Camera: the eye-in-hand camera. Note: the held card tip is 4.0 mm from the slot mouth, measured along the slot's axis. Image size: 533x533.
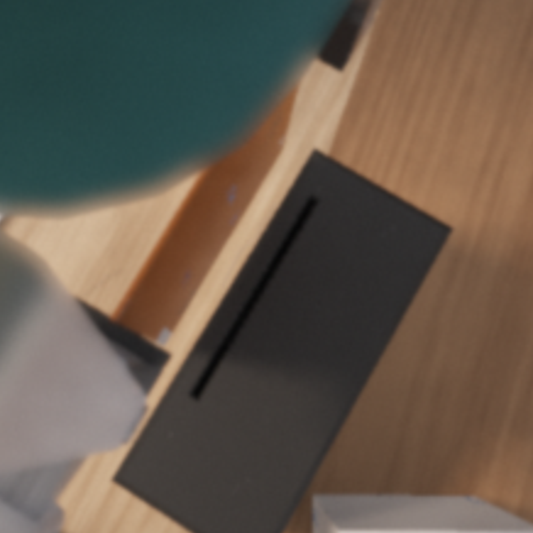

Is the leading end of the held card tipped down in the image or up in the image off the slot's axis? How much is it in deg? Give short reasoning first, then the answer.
Leading end at (223, 244)
50 mm back along its center line: (223, 199)
If it were straight, that would be at (221, 199)
The difference has a component of 0.6 px down in the image
At about 5.58 px/mm, that's 0.6 / 5.58 = 0.1 mm
Its rear end leans asin(0.1 / 50) = 0° that way
Answer: 0 degrees
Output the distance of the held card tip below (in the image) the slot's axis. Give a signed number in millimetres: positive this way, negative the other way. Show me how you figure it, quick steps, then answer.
Leading end at (223, 244), slot at (255, 294)
Gap along the axis ≈ 4.0 mm
Pushed straight in, it lands at (223, 247)
Its miss has a component of 47.3 px up in the image
Scale that way ≈ 4.18 px/mm
Offset = 47.3 / 4.18 = 11.3 mm
Answer: -11.3
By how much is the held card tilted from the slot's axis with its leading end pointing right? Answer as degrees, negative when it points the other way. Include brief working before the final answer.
Leading end at (223, 244)
50 mm back along its center line: (223, 199)
If it were straight, that would be at (221, 199)
The difference has a component of 1.3 px right
At about 5.72 px/mm, that's 1.3 / 5.72 = 0.2 mm
Its rear end leans asin(0.2 / 50) = 0° that way
Answer: 0
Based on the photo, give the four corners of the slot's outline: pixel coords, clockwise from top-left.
(309, 196), (317, 201), (198, 398), (190, 393)
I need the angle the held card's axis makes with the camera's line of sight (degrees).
9 degrees
